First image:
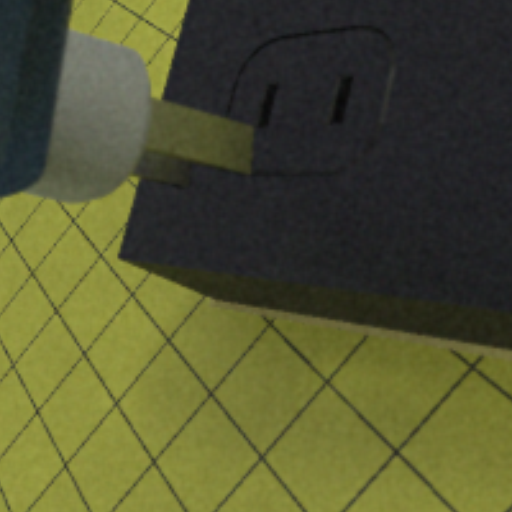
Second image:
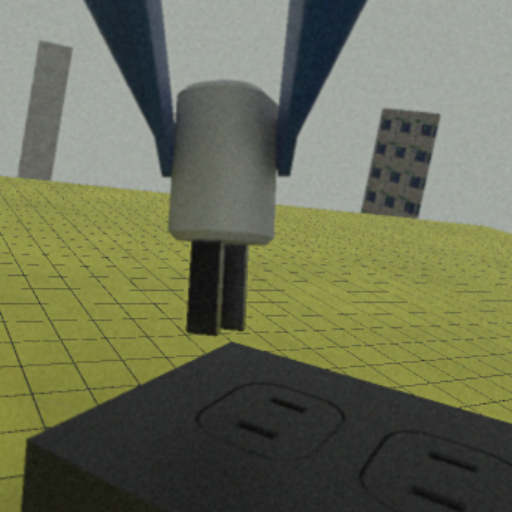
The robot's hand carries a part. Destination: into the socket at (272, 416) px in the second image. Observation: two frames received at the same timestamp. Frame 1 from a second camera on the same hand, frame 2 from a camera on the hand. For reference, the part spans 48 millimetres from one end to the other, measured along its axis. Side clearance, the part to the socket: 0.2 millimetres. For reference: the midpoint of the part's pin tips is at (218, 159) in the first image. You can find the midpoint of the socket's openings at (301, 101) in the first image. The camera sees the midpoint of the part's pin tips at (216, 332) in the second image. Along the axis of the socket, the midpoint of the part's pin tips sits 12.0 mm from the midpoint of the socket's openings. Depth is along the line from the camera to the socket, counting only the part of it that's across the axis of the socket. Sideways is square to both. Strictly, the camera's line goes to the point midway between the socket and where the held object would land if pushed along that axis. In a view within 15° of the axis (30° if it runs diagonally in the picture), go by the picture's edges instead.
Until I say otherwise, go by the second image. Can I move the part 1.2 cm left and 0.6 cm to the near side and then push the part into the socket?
Not yet. That move goes the wrong way. Swing the part's tail end 3 degrees right and 12 degrees to the near side, pivoting on its tip. Turn it 6 degrees clockwise, as seen from its tail end. Move the part 1.2 cm right and 0.6 cm to the near side. Then push it straight in.

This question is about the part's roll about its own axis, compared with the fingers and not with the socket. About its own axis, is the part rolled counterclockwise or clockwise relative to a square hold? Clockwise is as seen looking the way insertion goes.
Clockwise

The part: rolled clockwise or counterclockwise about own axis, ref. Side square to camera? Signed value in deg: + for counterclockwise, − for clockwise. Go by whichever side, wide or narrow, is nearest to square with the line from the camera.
-24

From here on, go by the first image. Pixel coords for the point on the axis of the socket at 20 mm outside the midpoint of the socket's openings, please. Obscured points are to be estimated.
(204, 43)

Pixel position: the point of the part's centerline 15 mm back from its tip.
(123, 133)

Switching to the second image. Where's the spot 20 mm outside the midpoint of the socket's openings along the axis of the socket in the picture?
(281, 307)

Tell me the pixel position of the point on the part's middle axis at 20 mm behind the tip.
(221, 229)

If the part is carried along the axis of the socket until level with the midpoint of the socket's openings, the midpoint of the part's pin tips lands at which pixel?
(211, 393)

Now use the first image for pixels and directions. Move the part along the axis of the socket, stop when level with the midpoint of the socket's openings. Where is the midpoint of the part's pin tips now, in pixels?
(278, 190)
